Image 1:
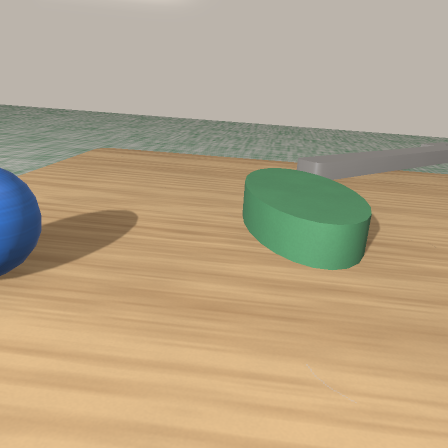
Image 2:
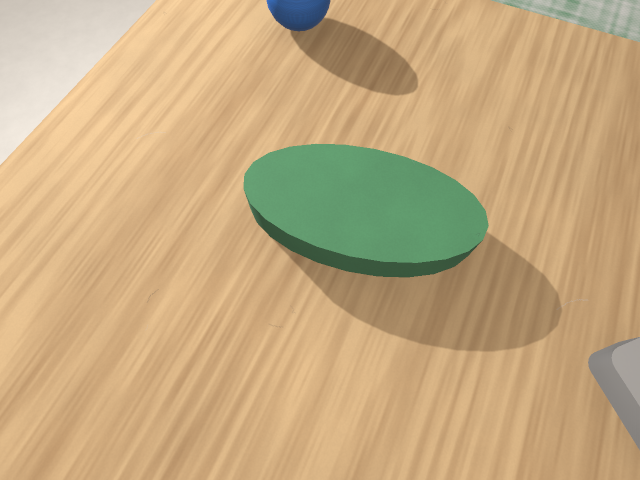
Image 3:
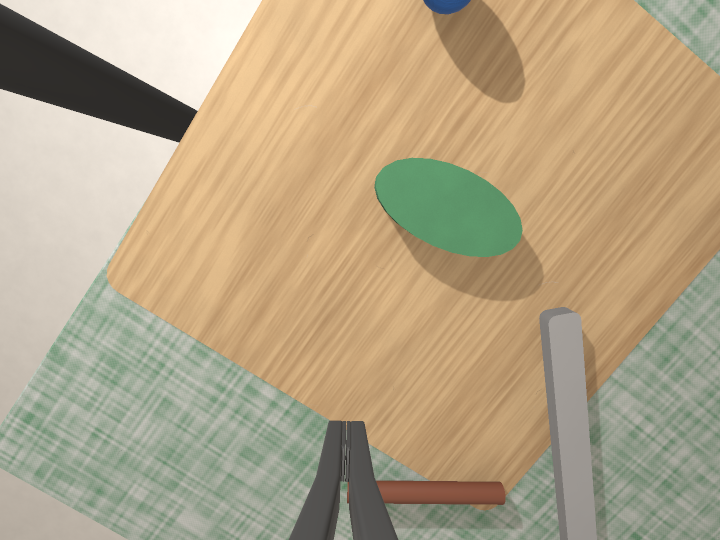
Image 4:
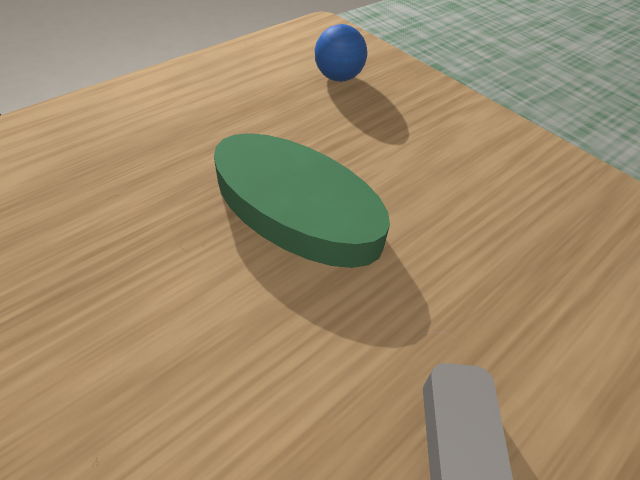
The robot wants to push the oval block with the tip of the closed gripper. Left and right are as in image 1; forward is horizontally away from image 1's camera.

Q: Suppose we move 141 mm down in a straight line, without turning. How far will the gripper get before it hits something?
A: All the way
